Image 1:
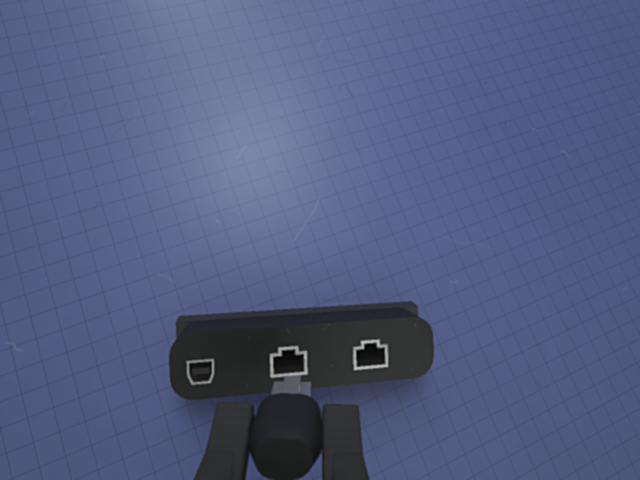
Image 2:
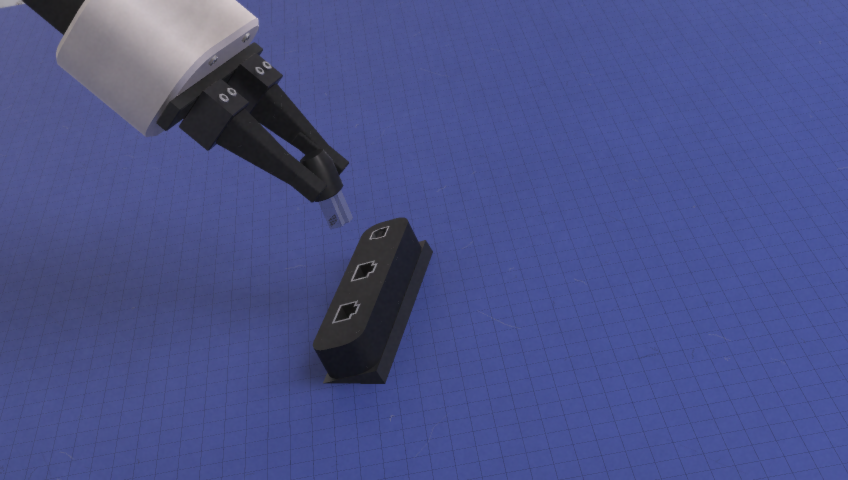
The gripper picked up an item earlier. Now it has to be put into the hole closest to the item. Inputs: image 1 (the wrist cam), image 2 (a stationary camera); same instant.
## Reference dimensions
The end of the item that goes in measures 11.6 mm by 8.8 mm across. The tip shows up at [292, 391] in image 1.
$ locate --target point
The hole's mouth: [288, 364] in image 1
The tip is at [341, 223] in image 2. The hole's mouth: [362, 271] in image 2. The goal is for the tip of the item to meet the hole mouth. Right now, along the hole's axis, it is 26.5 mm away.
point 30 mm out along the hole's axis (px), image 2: [335, 218]
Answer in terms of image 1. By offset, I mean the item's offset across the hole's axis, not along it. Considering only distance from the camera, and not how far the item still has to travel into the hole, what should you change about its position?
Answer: Move it farther from the camera
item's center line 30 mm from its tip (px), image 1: [285, 447]
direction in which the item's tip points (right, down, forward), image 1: [-0.01, -0.04, 1.00]
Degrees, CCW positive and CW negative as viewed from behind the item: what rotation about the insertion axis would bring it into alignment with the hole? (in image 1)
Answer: 3°
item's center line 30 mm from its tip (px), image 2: [315, 164]
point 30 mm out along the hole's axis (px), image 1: [296, 399]
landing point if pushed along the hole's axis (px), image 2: [365, 269]
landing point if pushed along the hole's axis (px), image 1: [286, 361]
